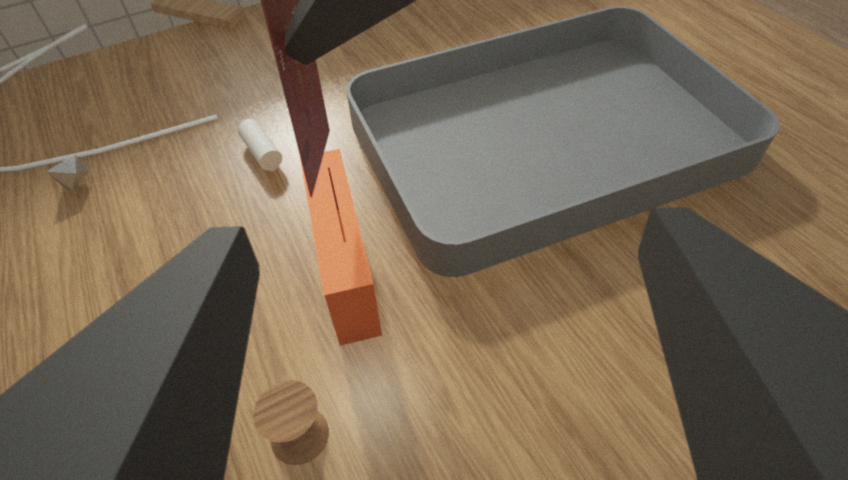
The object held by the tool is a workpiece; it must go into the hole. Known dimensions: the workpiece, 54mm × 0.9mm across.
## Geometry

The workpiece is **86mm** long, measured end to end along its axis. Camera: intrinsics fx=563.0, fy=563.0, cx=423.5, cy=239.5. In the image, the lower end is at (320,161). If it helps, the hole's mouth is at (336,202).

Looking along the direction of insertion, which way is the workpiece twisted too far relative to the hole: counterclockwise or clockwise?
clockwise

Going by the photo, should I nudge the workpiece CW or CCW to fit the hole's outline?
Nudge it 15° CCW.

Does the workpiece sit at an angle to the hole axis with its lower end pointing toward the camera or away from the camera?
Toward

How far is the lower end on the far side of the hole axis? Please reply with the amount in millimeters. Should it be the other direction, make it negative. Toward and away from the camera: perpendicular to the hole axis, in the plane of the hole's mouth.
-3.7

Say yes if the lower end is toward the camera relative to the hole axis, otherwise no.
Yes

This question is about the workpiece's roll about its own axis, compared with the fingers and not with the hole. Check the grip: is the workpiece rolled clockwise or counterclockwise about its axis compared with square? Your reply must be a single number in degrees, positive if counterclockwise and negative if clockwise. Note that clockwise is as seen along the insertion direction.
-17
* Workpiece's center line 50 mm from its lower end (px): (298,59)
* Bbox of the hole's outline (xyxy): [327, 168, 345, 241]
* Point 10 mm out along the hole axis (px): (333,189)
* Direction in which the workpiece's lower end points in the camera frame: [0.06, 0.74, 0.67]
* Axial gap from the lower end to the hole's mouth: 32.7 mm
